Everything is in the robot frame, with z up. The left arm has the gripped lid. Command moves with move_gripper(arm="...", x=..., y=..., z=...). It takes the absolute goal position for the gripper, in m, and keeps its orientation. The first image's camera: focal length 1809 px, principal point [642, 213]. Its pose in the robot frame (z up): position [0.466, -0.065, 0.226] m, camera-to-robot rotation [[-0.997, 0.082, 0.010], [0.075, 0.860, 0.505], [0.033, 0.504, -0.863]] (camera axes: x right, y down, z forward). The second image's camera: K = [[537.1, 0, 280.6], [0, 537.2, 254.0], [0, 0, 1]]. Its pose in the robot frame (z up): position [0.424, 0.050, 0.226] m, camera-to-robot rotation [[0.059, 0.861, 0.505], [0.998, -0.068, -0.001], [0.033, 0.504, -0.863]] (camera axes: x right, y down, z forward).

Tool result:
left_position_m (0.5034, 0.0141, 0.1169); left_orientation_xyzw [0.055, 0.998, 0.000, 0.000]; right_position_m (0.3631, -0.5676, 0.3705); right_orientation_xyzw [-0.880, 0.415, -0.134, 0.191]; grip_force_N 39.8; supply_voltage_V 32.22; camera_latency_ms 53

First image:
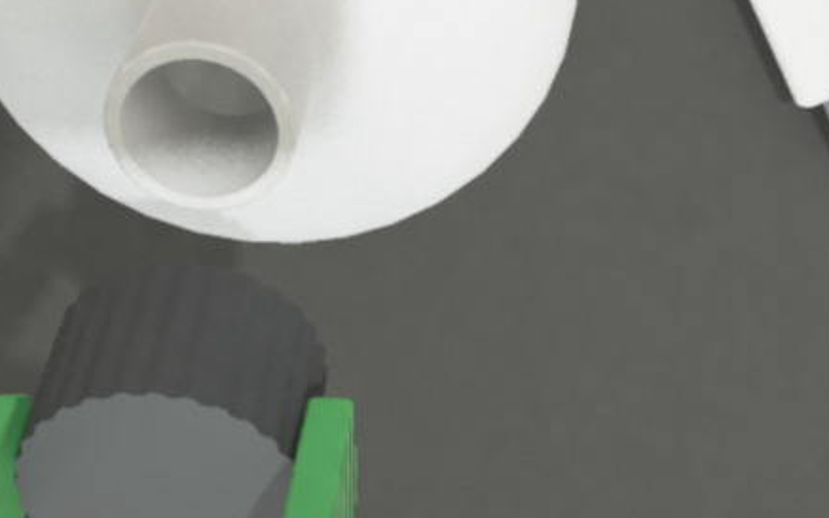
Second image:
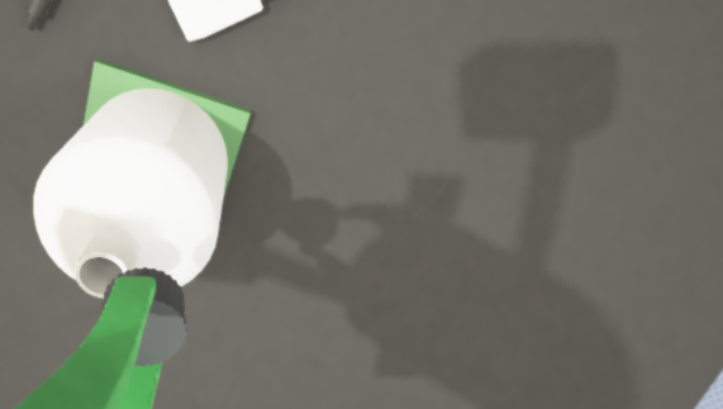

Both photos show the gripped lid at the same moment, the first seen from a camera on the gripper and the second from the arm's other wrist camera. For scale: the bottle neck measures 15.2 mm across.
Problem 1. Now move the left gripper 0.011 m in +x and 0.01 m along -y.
move_gripper(arm="left", x=0.5144, y=0.0041, z=0.1169)
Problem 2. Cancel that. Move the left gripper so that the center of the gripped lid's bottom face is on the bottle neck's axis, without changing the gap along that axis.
move_gripper(arm="left", x=0.5023, y=0.0002, z=0.1169)
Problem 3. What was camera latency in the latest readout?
53 ms
